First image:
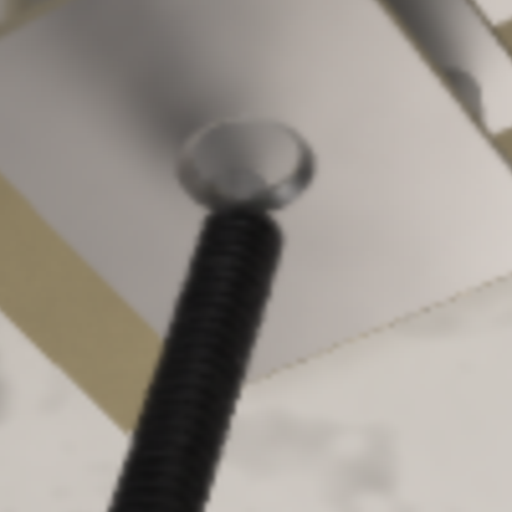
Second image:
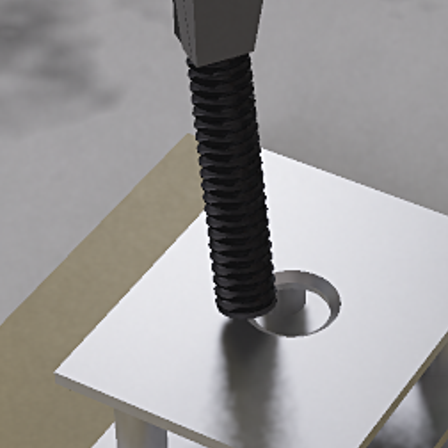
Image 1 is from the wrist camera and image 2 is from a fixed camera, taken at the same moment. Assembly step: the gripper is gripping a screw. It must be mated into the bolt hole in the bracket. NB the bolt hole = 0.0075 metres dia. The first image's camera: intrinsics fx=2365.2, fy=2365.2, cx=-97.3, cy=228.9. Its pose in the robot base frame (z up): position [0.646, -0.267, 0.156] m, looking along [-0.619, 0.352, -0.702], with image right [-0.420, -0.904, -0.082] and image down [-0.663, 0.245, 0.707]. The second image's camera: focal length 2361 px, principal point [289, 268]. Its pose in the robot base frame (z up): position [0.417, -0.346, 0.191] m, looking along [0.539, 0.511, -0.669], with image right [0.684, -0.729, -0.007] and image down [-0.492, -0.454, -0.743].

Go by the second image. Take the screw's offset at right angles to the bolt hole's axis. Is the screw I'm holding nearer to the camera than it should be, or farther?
It's nearer than it should be.
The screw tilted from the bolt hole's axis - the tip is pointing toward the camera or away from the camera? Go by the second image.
Toward
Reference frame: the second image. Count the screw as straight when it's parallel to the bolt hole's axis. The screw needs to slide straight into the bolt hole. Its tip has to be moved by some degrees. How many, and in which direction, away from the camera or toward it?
13 degrees, away from the camera.
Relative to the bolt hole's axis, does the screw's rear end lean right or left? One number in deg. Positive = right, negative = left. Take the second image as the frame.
-5
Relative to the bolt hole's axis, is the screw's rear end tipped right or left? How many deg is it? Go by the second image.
Left, 5°
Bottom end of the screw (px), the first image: [244, 233]
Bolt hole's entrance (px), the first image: [245, 167]
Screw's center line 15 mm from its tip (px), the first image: [195, 387]
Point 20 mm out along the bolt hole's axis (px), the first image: [251, 386]
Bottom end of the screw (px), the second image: [247, 305]
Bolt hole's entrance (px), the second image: [291, 303]
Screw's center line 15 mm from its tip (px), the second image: [230, 164]
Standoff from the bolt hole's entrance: 1.7 mm
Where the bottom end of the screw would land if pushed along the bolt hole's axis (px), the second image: [247, 318]
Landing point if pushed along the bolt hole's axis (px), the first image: [243, 215]
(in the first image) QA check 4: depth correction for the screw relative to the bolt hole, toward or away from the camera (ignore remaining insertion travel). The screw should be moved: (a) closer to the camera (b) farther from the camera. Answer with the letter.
a
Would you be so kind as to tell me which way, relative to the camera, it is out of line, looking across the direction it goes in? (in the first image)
Away from the camera
